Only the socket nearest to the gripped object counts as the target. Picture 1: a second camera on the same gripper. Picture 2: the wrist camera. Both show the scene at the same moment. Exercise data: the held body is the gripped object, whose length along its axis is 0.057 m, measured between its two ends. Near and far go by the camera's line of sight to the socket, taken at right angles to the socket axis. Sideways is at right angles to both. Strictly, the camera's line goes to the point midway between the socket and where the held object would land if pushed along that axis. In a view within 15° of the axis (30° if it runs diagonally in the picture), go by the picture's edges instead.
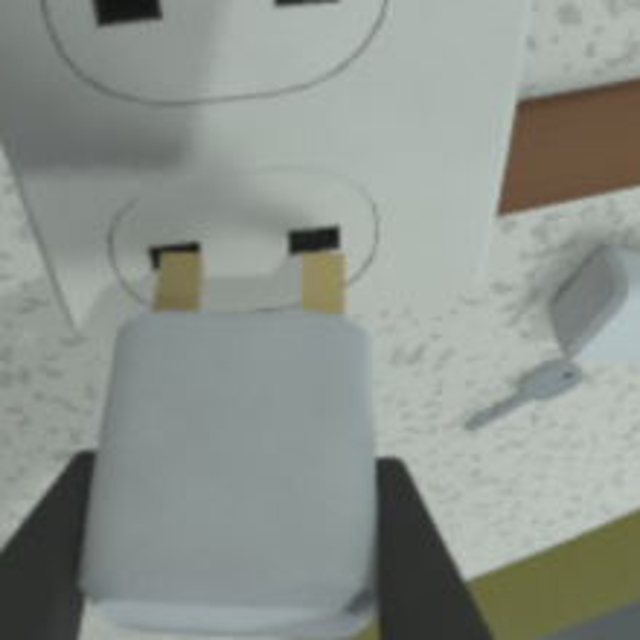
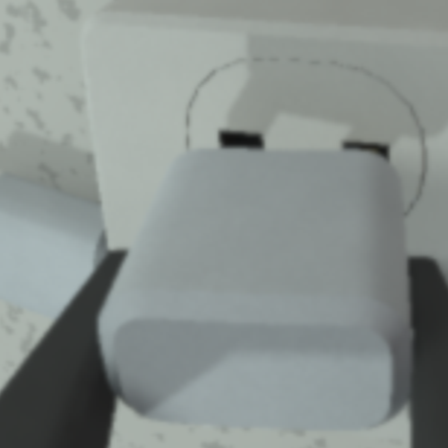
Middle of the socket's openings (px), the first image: (244, 248)
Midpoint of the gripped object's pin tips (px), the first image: (253, 258)
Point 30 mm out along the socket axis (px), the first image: (264, 413)
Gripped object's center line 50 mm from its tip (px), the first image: (231, 571)
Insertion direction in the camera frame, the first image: [-0.16, -0.71, 0.68]
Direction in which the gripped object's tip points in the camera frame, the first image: [0.00, -0.74, 0.67]
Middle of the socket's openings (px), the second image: (302, 152)
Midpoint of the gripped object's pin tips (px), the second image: (292, 159)
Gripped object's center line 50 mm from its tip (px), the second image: (258, 341)
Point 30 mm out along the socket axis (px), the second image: (253, 248)
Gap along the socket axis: 2 mm
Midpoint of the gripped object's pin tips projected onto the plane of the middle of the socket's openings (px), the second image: (296, 152)
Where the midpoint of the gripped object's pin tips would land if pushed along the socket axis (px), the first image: (251, 247)

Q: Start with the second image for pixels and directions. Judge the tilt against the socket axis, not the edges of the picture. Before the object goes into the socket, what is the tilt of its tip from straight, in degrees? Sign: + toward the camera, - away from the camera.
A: -6°

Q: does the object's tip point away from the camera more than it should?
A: yes

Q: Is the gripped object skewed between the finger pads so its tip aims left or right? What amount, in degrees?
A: 0 degrees

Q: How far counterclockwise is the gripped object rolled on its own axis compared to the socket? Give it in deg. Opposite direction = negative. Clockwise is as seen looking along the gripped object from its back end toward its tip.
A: 0
